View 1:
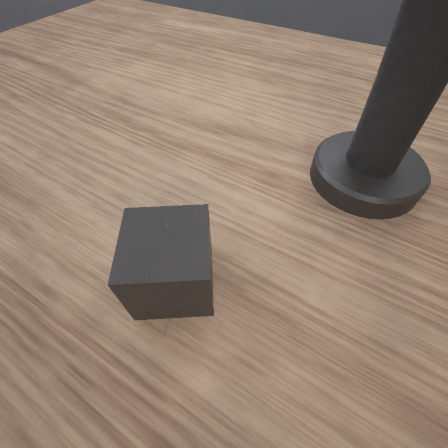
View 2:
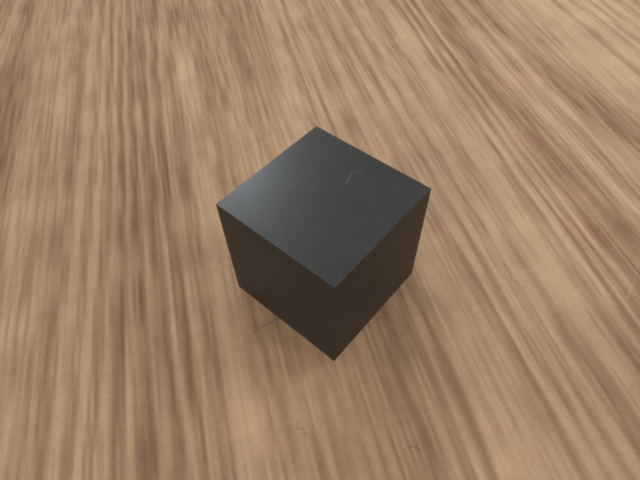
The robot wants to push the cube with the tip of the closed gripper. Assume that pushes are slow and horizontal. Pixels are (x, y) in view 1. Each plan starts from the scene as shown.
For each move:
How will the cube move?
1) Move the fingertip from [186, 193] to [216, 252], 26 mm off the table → It slides, and turns clockwise by about 40° (seen from above).
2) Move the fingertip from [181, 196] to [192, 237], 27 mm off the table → It slides, and turns clockwise by about 15° (seen from above).
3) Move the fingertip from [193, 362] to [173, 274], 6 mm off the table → It slides along with almost no turn.
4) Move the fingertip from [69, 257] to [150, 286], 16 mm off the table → It slides, and turns counterclockwise by about 10° (seen from above).
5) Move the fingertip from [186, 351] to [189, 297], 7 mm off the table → It slides, and turns counterclockwise by about 10° (seen from above).
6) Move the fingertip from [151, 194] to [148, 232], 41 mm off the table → It slides, and turns counterclockwise by about 10° (seen from above).
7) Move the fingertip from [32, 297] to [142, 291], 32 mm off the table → It slides, and turns counterclockwise by about 25° (seen from above).
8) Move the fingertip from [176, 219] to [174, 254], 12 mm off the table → It slides along with almost no turn.
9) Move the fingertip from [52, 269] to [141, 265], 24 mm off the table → It slides along with almost no turn.
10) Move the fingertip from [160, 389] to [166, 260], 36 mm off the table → It slides along with almost no turn.
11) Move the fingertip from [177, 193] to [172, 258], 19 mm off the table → It slides along with almost no turn.
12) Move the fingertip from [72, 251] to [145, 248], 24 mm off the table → It slides, and turns clockwise by about 10° (seen from above).
